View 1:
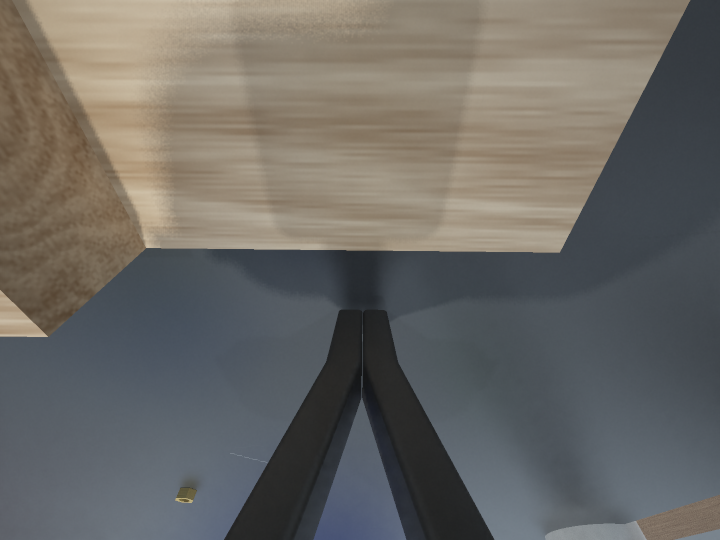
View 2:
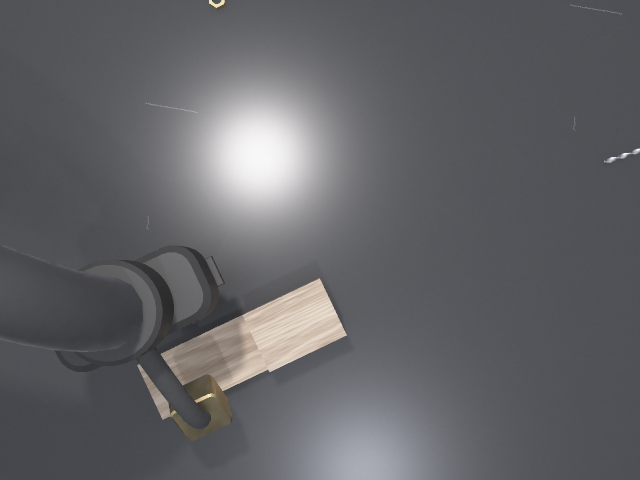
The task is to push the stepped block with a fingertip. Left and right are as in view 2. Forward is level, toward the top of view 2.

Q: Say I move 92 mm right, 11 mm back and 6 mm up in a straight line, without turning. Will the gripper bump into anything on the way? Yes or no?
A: Yes
